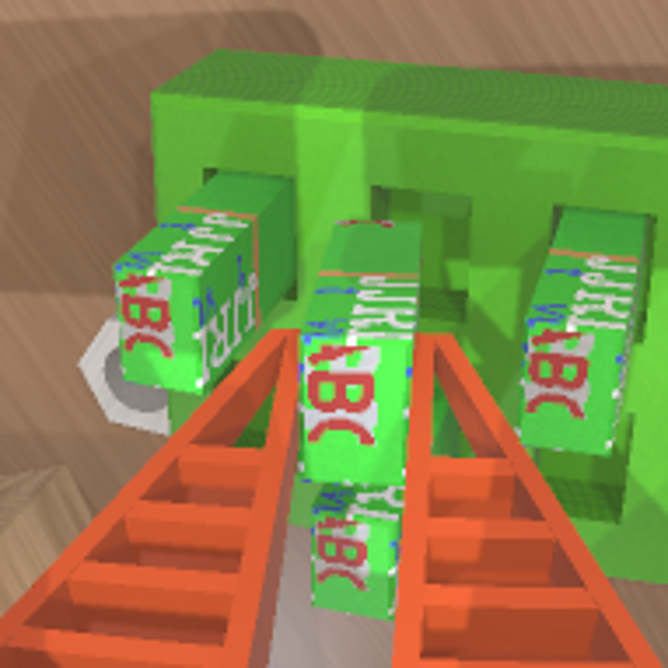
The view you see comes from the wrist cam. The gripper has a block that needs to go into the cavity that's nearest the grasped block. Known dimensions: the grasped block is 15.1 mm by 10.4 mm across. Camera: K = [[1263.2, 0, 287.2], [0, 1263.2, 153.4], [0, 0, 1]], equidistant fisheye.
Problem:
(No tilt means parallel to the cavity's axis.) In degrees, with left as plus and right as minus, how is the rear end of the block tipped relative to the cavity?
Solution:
-11.9°
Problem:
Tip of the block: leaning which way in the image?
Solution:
Left
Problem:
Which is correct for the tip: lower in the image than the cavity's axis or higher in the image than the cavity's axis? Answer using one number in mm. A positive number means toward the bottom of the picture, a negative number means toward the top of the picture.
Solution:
-0.4
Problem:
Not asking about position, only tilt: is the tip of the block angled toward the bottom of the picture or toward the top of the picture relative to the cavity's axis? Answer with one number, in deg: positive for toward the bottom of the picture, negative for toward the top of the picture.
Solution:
6.3
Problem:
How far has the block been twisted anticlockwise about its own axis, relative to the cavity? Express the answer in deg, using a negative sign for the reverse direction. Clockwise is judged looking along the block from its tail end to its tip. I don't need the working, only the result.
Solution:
0.7
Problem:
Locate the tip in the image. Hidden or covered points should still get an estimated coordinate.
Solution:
[377, 278]
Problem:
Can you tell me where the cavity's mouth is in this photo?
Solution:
[419, 255]
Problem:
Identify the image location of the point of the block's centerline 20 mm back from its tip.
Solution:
[367, 338]
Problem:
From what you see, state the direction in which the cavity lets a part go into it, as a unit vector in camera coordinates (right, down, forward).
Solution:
[0.33, -0.31, 0.89]
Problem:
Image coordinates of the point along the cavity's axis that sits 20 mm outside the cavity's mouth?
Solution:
[378, 322]
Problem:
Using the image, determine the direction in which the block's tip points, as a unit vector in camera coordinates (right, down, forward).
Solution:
[0.12, -0.23, 0.97]
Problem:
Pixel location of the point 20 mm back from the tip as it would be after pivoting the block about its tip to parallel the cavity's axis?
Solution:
[328, 353]
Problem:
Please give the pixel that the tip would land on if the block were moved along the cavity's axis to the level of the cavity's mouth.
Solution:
[396, 249]
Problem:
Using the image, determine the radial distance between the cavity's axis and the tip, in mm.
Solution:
3.0 mm
